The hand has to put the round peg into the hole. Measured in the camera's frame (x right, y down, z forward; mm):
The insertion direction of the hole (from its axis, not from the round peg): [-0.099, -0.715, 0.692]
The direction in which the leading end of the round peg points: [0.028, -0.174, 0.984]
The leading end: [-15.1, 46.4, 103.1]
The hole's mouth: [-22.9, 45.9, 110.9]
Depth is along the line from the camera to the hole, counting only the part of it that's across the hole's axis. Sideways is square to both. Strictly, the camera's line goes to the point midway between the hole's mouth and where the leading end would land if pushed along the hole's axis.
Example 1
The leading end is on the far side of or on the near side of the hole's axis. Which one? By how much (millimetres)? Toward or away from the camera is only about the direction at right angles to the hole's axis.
Near side, 6.2 mm
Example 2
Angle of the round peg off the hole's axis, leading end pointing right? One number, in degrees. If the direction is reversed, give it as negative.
11
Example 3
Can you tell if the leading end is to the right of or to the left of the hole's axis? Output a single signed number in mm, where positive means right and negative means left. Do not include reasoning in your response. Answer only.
6.4
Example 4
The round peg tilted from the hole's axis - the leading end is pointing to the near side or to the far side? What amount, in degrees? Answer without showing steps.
Far side, 35°
